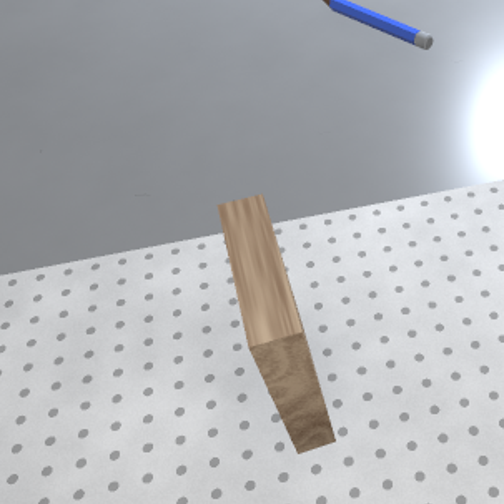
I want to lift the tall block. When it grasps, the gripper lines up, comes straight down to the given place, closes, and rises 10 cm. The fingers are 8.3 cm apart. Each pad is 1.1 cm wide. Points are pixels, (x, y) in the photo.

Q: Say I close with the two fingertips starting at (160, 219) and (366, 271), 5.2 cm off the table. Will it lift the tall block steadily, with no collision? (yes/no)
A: no
